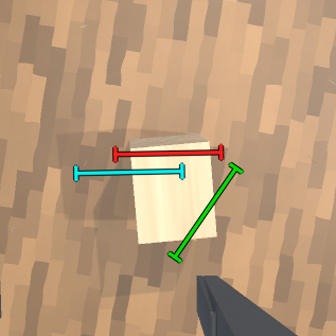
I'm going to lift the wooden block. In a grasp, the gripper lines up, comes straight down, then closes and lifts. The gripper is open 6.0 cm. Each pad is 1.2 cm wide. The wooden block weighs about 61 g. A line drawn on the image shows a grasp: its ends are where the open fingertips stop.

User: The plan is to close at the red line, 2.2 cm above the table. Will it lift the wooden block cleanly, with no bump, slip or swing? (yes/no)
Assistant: yes
